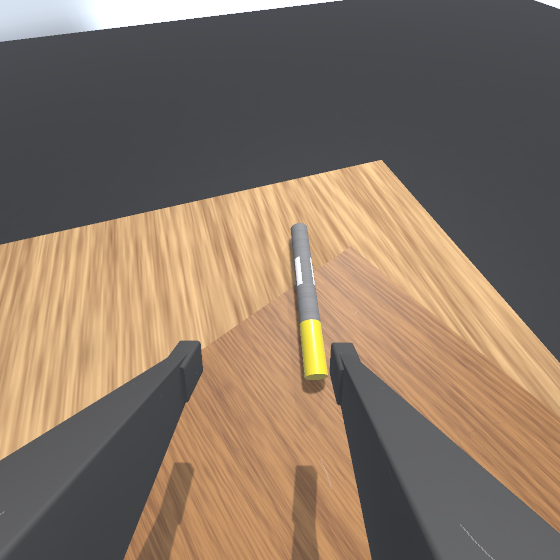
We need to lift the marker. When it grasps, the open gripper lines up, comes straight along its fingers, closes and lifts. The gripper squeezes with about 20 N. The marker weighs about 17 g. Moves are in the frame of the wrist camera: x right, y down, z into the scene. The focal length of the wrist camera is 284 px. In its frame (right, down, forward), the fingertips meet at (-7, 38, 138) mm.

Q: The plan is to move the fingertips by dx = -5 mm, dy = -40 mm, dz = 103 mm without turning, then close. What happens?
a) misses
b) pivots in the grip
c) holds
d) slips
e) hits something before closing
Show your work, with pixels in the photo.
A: Open fingertips: (228, 276) and (302, 276)
Their height above the table: 11 mm
Way in: a finger hits the marker at (307, 294).
Answer: e
